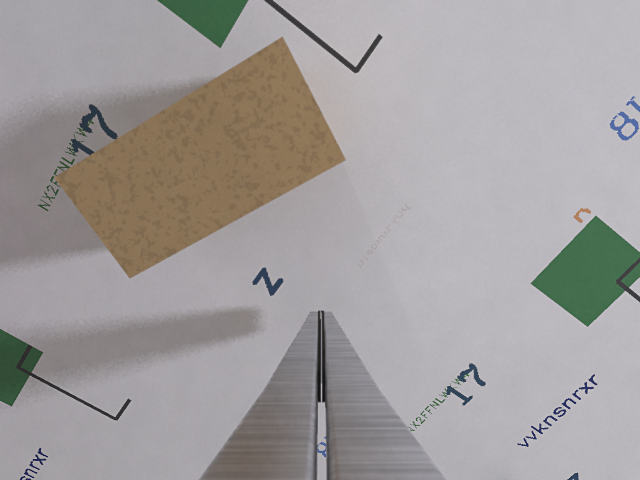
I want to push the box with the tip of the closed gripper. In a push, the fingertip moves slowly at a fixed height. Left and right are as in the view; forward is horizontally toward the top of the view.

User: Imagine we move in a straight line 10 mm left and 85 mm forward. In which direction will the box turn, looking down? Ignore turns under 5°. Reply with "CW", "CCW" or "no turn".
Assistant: CCW

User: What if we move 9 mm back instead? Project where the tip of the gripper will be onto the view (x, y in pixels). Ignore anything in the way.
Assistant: (321, 344)

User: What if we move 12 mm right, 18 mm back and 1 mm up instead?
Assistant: (351, 367)
